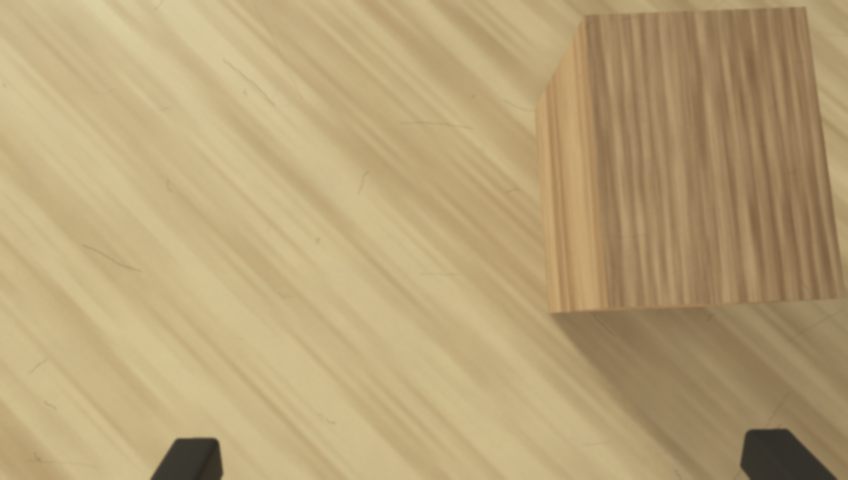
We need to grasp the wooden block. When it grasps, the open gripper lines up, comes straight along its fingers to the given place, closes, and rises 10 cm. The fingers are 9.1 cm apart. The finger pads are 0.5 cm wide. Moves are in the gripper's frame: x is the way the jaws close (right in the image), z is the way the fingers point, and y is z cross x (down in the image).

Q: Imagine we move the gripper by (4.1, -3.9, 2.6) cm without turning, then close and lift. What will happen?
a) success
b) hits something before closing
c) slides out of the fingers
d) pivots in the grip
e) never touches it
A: a

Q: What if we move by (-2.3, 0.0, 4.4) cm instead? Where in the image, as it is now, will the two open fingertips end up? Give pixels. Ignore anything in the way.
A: (183, 343) and (555, 338)

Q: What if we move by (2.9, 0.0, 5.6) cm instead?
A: (397, 319) and (740, 314)

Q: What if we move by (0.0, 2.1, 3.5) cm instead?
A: (277, 436) and (654, 430)
